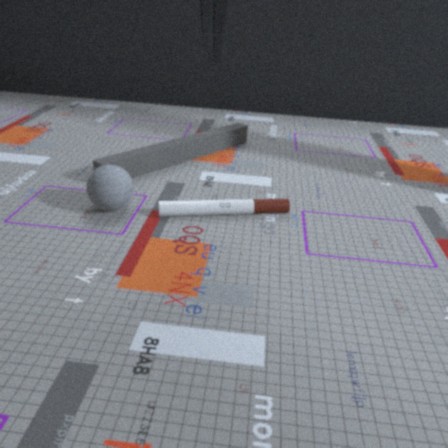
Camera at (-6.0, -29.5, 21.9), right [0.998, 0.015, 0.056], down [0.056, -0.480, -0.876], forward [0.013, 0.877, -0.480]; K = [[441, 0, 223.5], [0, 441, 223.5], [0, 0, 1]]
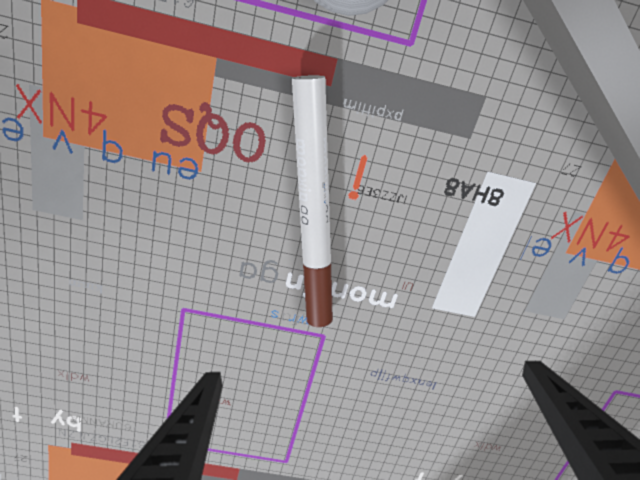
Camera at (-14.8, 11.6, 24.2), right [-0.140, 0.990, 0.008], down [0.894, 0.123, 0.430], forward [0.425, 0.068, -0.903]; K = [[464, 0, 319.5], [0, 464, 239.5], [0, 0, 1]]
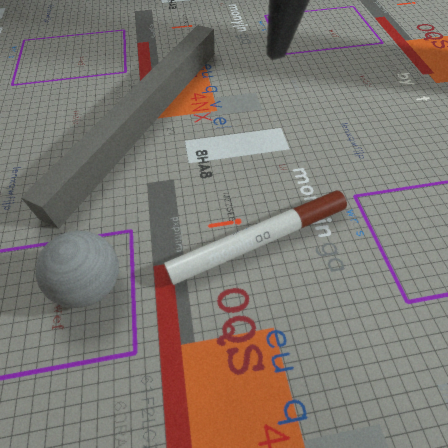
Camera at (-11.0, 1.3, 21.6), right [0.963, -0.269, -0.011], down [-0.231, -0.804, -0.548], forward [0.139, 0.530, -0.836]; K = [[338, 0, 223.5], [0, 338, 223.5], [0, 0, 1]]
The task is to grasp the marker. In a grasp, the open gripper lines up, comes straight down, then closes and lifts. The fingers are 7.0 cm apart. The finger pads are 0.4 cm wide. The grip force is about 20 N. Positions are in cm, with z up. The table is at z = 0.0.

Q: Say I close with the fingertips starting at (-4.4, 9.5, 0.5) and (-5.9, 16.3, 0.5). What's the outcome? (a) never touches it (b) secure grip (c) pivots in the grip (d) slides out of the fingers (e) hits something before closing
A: b
